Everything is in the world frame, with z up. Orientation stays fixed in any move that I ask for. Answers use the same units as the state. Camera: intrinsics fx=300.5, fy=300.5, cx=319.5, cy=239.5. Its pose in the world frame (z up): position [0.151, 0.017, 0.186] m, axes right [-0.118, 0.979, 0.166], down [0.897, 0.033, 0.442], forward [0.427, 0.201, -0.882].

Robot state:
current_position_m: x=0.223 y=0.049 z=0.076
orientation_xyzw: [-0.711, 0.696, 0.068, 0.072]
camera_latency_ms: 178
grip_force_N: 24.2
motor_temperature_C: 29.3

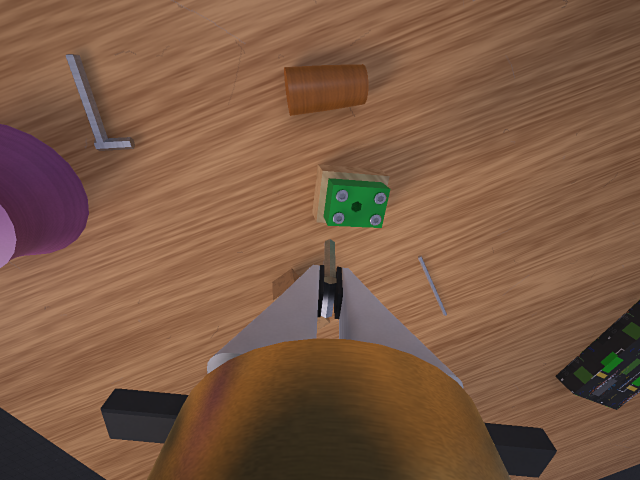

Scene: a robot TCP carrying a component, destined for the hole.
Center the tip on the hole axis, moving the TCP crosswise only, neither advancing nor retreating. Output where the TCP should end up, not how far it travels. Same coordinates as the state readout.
x=0.205 y=0.065 z=0.076
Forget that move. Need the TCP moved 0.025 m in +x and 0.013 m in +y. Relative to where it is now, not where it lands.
x=0.025 y=0.013 z=0.000
